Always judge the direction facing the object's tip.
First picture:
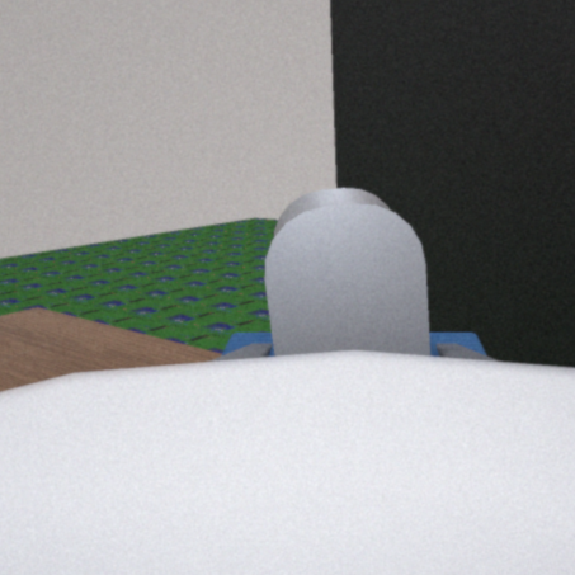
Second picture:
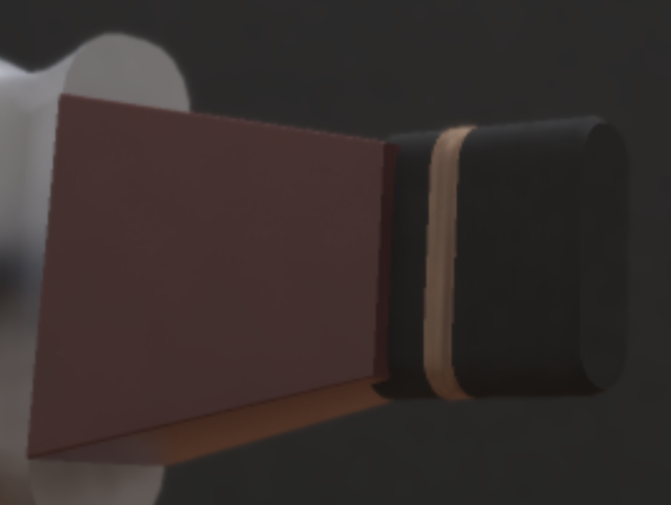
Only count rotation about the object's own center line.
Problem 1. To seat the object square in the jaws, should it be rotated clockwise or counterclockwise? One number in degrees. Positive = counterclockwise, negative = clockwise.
5
